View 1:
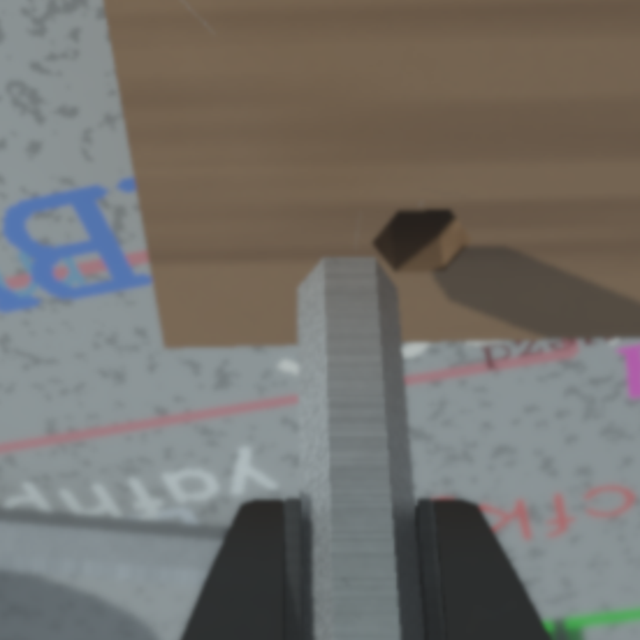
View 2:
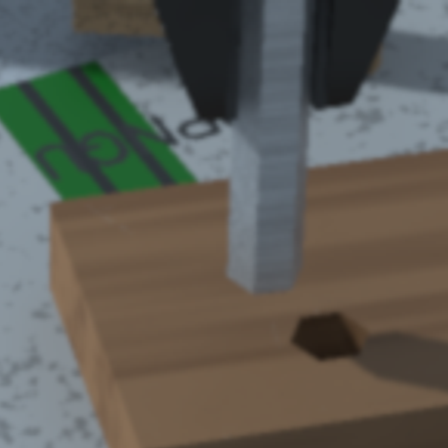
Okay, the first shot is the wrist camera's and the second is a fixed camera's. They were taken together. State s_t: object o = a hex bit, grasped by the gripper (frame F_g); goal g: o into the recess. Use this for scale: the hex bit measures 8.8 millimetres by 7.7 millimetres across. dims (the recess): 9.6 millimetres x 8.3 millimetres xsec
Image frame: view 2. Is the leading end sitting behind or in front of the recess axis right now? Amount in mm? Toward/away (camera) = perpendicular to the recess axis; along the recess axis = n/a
0.6 mm behind
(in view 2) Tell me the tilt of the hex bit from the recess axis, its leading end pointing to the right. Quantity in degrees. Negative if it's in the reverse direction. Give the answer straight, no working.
0
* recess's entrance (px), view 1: [421, 241]
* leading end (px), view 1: [347, 283]
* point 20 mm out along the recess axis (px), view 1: [438, 409]
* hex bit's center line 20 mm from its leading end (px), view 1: [355, 470]
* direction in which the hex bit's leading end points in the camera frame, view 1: [0.00, -0.76, 0.65]
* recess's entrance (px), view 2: [329, 336]
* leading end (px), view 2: [264, 275]
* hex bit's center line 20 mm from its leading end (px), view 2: [270, 133]
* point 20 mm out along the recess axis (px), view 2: [337, 198]
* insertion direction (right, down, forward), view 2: [-0.04, 0.70, 0.71]
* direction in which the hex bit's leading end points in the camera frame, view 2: [-0.04, 0.70, 0.71]
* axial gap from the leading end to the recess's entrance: 8.1 mm
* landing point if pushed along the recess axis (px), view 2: [262, 329]
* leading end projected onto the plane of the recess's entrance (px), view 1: [344, 221]
